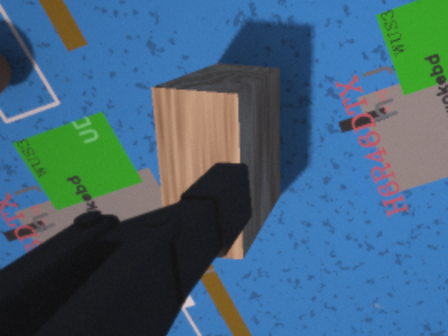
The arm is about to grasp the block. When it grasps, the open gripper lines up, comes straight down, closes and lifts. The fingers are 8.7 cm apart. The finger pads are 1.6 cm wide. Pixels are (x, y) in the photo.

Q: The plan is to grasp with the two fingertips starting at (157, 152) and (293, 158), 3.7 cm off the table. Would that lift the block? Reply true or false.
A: true
